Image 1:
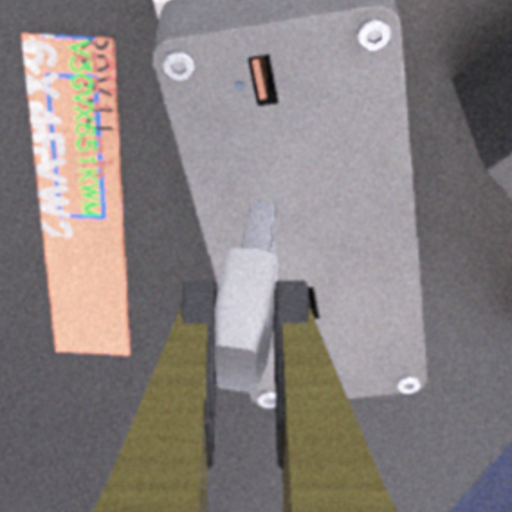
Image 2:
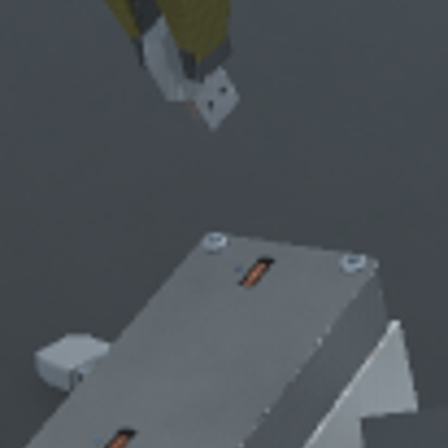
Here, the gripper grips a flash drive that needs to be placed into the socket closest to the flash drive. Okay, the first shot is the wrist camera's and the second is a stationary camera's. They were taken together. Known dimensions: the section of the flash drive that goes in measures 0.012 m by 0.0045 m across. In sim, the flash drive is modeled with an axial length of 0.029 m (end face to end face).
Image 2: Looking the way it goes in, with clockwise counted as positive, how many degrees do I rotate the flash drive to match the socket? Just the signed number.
-10.6
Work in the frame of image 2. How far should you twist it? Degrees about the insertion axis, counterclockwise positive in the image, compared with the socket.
+10.6
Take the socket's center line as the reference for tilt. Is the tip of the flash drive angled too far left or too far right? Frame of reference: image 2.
Too far right
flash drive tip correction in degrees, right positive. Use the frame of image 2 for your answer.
-14.4
